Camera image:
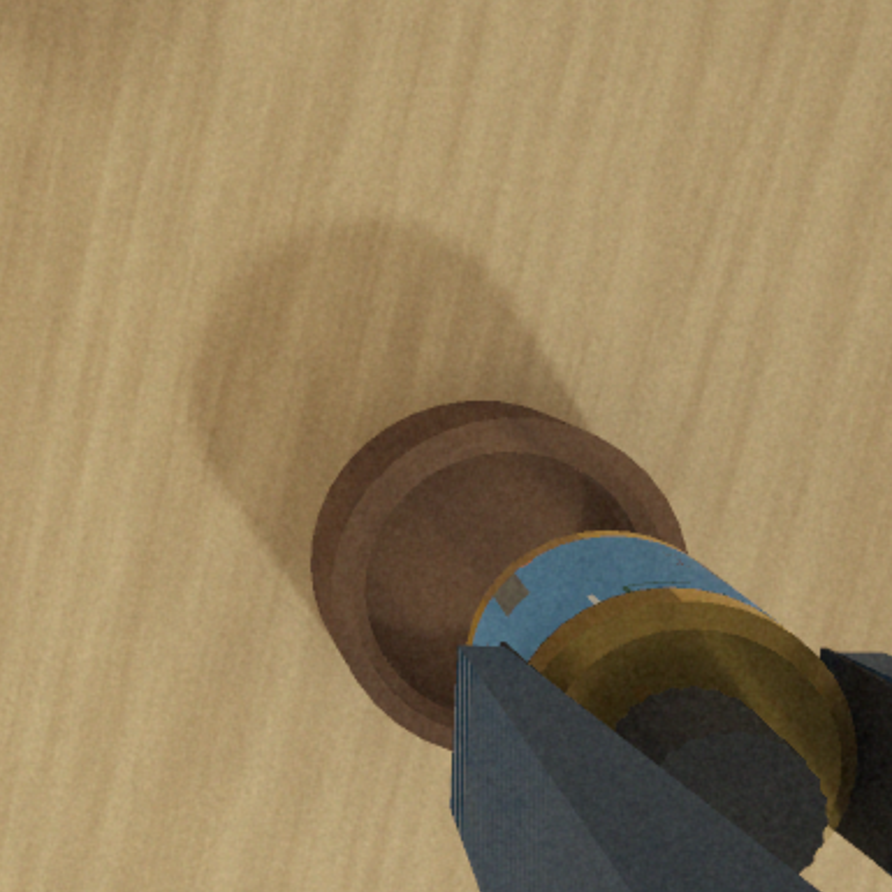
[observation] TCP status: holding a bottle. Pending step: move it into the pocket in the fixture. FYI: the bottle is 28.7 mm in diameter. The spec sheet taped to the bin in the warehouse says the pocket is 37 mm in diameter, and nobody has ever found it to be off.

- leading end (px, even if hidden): [599, 654]
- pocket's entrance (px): [508, 590]
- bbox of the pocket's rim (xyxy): [368, 455, 651, 723]
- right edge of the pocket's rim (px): [651, 593]
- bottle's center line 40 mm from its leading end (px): [707, 786]
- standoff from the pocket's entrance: 35.8 mm
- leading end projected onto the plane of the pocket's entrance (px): [509, 577]
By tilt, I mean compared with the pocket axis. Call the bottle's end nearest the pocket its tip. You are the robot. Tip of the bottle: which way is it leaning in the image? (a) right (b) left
a
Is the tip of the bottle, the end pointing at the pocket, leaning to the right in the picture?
Yes
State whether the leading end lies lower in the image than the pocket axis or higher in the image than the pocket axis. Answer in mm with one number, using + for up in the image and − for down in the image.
1.8
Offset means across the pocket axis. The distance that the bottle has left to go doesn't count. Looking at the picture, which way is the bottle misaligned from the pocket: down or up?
Up
